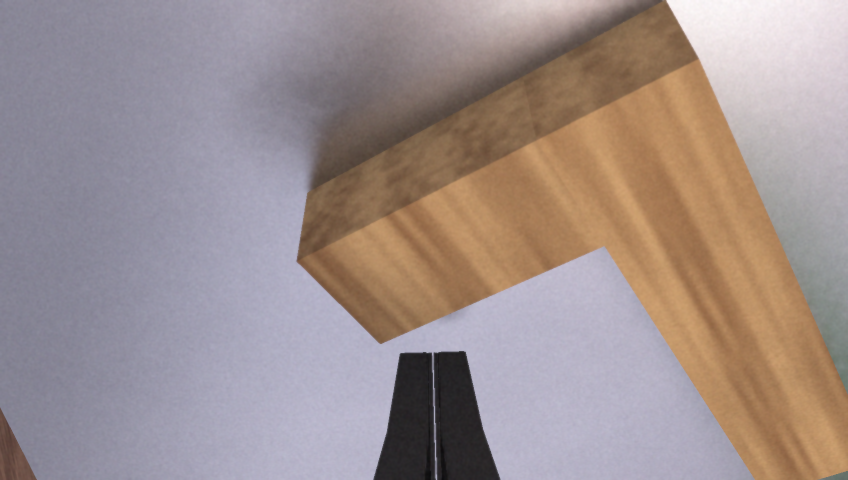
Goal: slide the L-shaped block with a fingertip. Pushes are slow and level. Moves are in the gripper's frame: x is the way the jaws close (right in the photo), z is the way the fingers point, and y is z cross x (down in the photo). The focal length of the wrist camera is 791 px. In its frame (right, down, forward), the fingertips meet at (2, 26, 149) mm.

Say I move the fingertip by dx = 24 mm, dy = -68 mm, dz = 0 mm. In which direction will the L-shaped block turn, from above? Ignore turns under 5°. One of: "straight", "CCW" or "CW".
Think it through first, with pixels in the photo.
The push goes from (433, 379) to (606, 48).
In the photo, it goes mostly up.
The center of mass is at (653, 276). Projected to the push's height, it's at (658, 290).
The push's line passes left of the center of mass.
Pushing up, left of the center of mass, turns it clockwise.
Answer: CW

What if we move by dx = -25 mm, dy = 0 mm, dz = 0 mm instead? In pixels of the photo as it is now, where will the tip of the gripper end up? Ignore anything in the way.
(301, 383)

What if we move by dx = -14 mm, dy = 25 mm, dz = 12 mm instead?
(369, 409)
